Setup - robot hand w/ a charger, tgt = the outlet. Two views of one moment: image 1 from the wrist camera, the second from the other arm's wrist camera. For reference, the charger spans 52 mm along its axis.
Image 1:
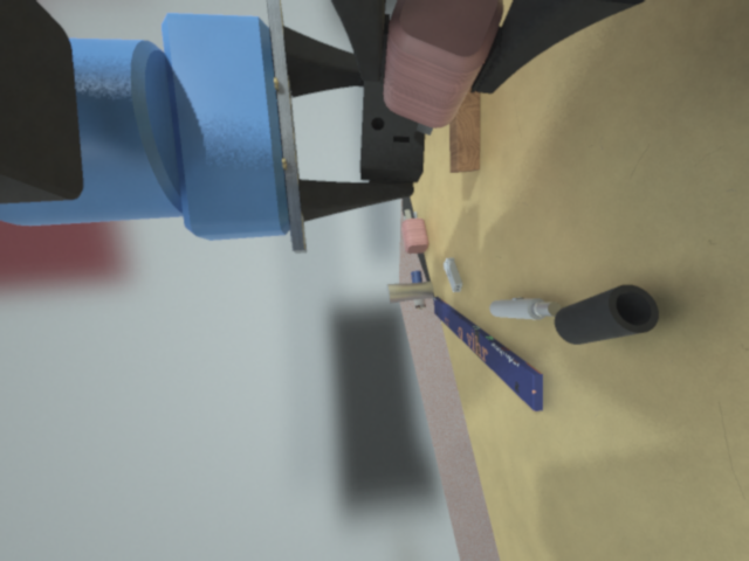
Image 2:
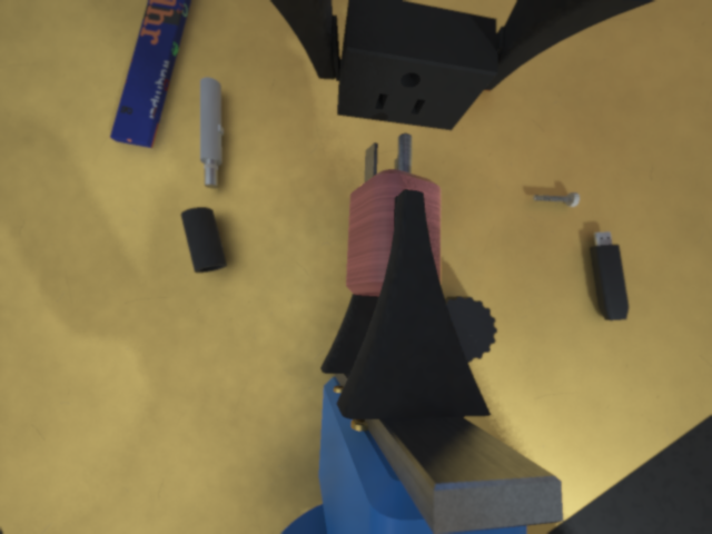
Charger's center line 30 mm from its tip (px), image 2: (392,228)
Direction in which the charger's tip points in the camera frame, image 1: [-0.02, -0.02, 1.00]
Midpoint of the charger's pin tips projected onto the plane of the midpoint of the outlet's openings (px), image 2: (395,114)
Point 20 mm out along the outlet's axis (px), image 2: (403,152)
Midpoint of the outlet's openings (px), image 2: (404,93)
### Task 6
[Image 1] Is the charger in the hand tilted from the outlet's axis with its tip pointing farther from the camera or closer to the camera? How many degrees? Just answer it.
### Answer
0 degrees
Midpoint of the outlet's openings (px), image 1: (390,124)
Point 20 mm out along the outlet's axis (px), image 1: (394,100)
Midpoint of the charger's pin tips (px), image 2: (394,144)
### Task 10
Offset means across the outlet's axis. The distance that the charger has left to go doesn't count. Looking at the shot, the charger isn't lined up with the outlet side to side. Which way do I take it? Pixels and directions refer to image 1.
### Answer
Left
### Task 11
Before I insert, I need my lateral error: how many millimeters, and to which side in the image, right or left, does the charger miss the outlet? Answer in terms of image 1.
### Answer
10.3 mm, right
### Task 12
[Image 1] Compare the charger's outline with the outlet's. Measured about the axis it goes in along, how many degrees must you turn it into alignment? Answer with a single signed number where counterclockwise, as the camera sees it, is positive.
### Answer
+19 degrees
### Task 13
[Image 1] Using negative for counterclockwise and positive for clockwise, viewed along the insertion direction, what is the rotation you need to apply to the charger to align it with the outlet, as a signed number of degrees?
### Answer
-19°
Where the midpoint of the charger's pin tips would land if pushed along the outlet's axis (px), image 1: (414,125)
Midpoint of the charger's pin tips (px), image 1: (417,112)
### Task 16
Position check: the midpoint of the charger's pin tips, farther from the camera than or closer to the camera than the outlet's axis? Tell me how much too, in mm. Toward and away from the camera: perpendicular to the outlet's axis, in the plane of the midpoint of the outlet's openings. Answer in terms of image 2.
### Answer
Farther, 10.2 mm
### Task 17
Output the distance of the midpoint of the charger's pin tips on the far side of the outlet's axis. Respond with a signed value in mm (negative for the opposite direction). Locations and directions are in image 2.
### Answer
10.2
